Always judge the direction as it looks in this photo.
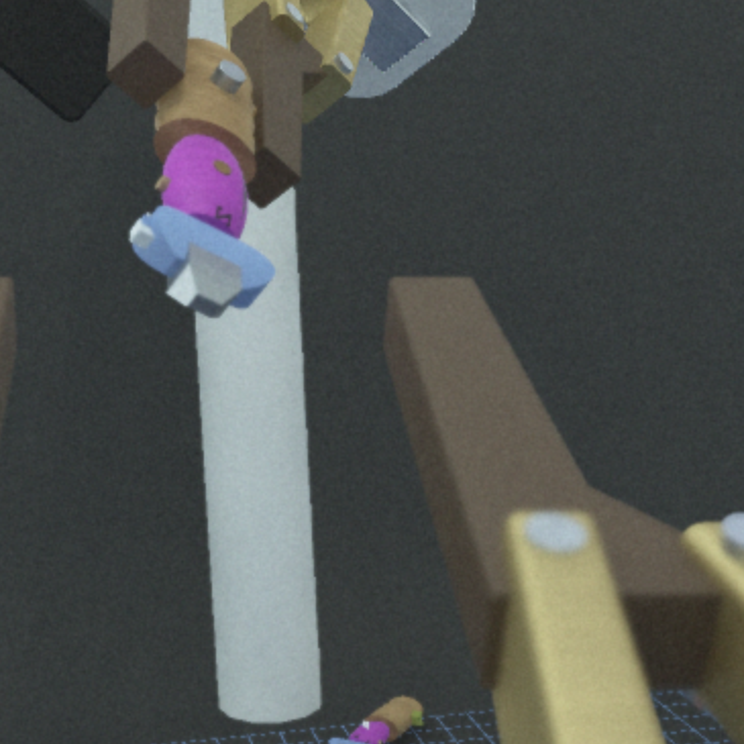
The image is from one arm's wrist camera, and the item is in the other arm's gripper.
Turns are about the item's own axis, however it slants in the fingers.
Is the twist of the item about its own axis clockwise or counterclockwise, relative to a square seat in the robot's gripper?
Counterclockwise
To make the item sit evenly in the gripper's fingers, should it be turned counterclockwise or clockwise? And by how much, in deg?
Clockwise, 14 degrees
